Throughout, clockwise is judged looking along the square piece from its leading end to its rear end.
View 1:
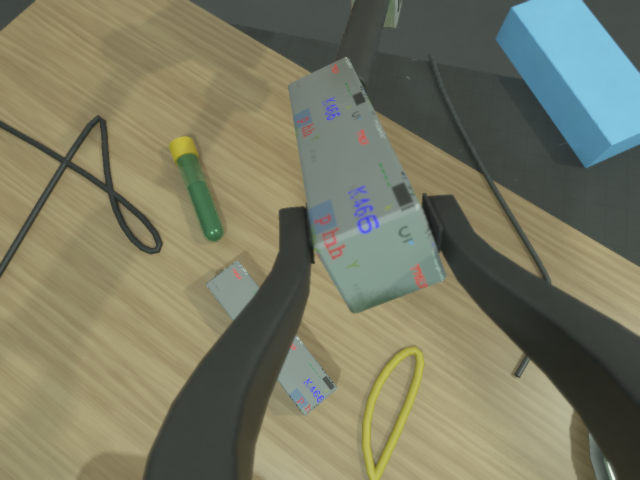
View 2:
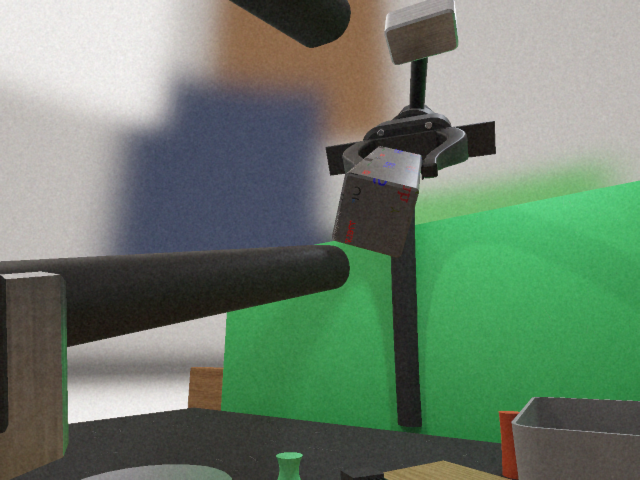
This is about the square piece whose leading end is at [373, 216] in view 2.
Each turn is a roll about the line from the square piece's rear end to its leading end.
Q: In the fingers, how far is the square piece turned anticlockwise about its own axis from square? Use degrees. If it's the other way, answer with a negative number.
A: -20.7

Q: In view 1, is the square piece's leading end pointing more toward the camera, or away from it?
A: Away
